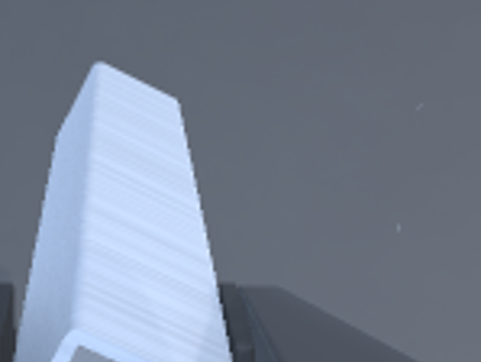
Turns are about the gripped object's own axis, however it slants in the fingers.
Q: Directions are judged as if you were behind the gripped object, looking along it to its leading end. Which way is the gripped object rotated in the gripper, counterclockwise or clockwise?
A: clockwise
